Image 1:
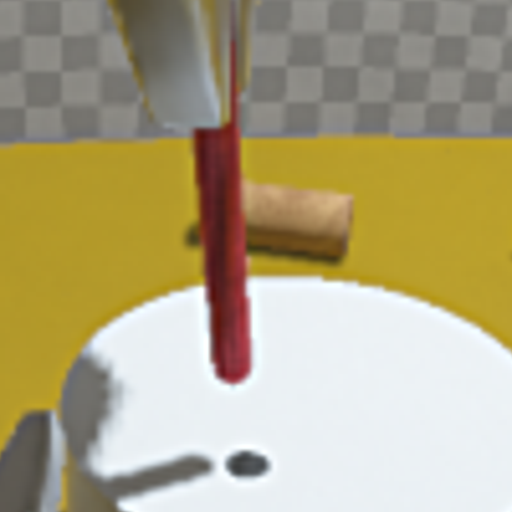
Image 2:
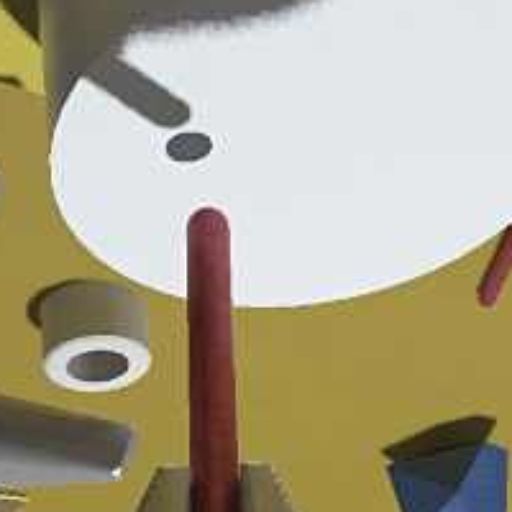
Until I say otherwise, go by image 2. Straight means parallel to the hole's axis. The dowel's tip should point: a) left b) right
a
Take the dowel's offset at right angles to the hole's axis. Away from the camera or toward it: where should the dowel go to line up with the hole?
Away from it
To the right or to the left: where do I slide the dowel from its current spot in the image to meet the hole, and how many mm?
To the left, 1 mm
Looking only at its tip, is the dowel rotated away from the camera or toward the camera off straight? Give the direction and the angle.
Away from the camera, 5°
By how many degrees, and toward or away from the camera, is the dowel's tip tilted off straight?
5 degrees, away from the camera.
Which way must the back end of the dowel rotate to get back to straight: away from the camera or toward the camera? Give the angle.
Away from the camera, 5°
